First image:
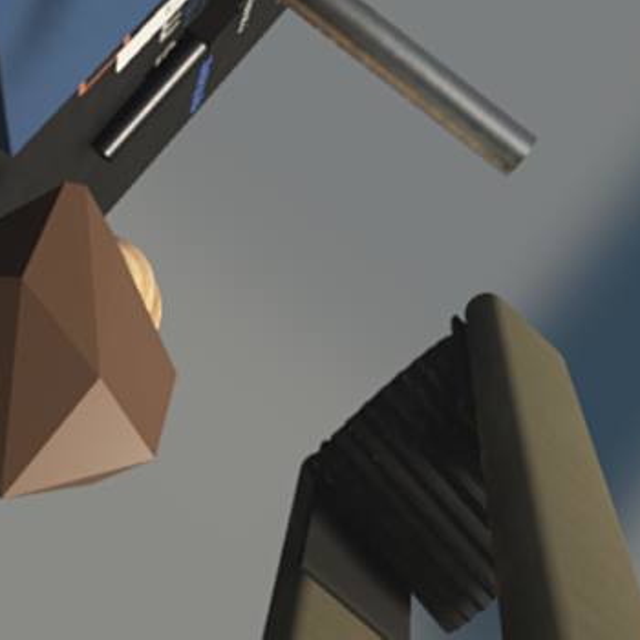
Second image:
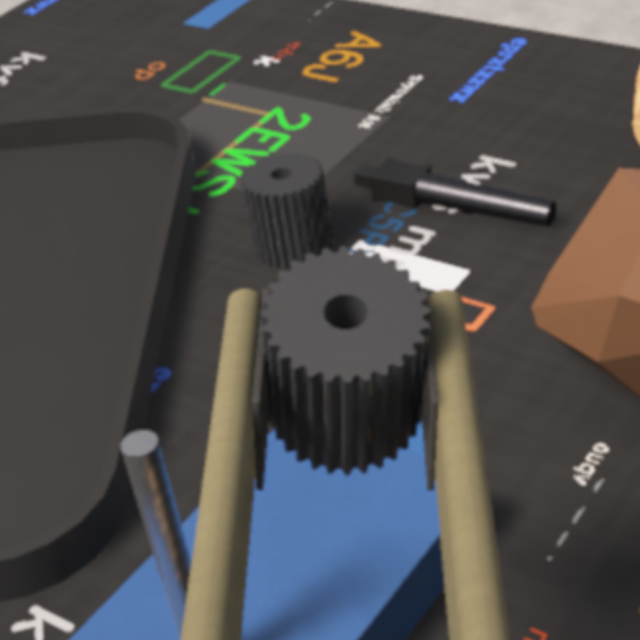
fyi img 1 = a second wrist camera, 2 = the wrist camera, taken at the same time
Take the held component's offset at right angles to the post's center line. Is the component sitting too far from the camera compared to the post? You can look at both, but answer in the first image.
Yes
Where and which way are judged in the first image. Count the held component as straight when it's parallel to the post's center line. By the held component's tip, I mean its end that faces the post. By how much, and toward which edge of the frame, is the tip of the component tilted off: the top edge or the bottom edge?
10° toward the top edge
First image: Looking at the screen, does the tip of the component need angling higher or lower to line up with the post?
Lower
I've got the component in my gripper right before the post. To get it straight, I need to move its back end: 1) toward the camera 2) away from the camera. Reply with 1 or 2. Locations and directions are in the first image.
2
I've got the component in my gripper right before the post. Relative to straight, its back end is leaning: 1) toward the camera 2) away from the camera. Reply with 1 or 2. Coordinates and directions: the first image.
1
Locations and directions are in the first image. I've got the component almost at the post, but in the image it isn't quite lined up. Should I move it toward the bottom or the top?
top
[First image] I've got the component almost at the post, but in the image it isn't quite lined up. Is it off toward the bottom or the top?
bottom
